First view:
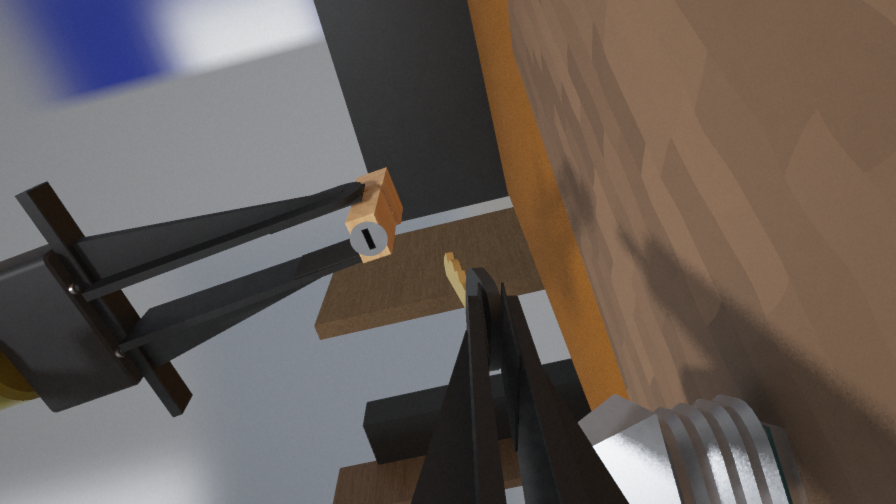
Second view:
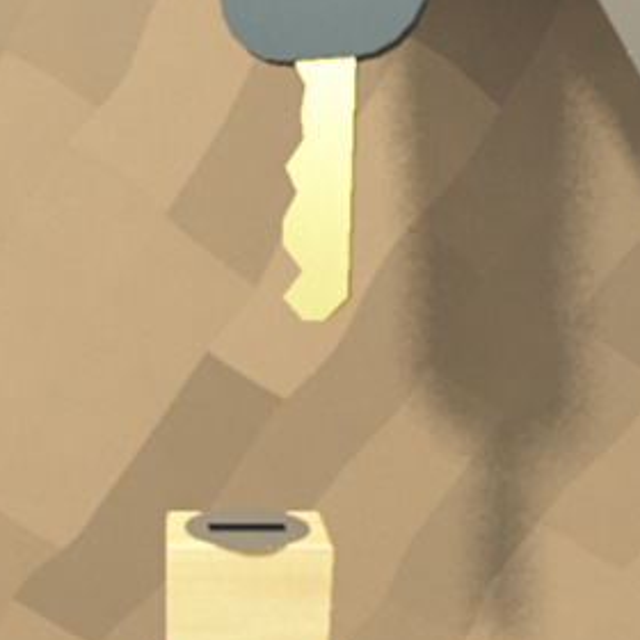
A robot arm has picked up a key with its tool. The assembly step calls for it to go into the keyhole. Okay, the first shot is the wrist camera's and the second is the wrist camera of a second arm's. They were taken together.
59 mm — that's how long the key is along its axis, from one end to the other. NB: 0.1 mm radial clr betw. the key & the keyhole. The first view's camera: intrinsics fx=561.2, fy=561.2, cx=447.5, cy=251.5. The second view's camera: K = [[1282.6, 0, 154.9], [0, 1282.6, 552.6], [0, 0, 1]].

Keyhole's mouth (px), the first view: [368, 239]
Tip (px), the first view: [447, 260]
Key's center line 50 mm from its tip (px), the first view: [487, 325]
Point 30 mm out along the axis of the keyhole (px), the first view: [360, 273]
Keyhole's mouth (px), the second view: [247, 527]
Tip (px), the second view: [315, 320]
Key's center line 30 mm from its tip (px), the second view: [321, 82]
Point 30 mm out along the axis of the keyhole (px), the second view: [253, 264]
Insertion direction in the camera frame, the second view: [0.00, 0.94, 0.34]
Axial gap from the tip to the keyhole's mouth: 19.1 mm
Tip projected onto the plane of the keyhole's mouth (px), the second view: [309, 460]
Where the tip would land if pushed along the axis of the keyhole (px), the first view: [446, 239]

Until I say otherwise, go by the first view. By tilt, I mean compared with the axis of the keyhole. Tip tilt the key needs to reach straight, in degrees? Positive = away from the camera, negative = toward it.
-5°

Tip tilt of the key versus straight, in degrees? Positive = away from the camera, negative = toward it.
+5°

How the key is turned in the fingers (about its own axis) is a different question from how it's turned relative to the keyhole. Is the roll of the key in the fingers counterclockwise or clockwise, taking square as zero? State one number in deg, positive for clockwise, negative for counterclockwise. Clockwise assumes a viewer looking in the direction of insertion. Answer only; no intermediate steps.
0

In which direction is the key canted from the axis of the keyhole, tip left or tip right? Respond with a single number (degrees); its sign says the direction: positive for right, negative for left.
-11

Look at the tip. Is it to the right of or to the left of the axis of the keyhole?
Right

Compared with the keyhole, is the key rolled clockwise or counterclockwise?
Clockwise

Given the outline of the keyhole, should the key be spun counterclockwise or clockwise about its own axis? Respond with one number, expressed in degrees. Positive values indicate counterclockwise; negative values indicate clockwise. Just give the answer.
19

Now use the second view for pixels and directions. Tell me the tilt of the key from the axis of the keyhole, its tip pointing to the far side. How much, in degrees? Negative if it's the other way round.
-12

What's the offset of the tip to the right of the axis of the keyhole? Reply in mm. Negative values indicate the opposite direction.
7.5

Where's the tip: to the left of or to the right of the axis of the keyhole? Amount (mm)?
Right, 7.5 mm
